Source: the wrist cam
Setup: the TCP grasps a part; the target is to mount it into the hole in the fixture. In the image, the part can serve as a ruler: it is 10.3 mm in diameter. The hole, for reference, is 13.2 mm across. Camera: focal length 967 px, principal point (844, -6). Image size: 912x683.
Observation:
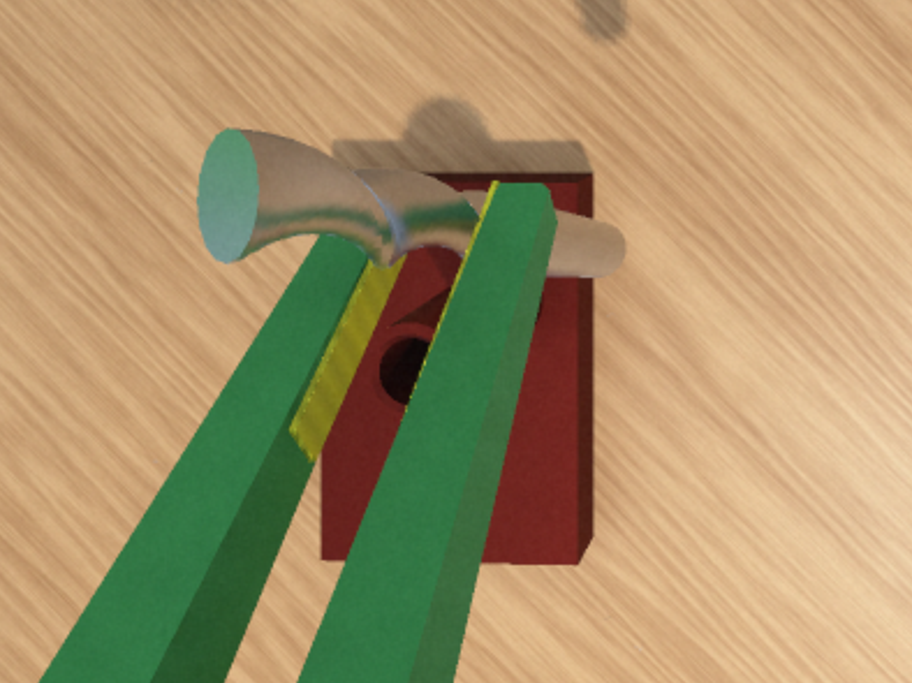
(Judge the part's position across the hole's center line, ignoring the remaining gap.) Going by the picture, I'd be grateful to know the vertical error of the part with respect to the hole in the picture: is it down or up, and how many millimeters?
Up, 24.8 mm

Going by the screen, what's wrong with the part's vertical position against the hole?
It's high

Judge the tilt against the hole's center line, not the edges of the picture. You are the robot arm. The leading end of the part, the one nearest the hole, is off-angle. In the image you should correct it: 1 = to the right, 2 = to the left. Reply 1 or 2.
1

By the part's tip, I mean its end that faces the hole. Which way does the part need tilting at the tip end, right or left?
Right

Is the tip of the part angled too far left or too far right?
Too far left

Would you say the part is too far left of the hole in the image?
No

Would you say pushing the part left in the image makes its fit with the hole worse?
No

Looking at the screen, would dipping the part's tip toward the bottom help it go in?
No

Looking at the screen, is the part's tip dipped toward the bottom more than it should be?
Yes
